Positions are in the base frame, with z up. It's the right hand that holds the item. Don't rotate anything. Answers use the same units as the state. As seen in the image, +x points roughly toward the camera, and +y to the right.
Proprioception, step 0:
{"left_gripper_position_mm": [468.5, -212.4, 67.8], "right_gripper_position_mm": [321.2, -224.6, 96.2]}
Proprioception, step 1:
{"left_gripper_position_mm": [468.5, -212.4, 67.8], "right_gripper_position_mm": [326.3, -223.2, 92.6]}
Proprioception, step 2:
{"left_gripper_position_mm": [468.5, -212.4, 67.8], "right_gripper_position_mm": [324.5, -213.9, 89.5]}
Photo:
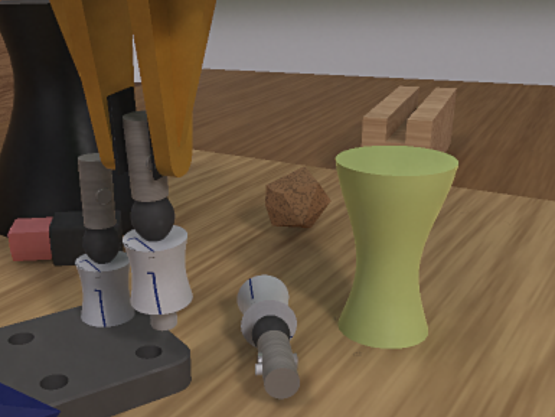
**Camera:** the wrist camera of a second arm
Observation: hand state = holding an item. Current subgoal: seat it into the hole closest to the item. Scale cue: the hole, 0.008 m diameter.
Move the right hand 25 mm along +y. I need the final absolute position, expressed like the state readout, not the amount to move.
[324.5, -188.9, 89.5]
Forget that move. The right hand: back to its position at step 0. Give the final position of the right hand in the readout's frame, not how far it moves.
[321.2, -224.6, 96.2]
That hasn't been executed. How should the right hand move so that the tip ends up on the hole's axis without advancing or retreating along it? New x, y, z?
[324.1, -219.2, 89.5]
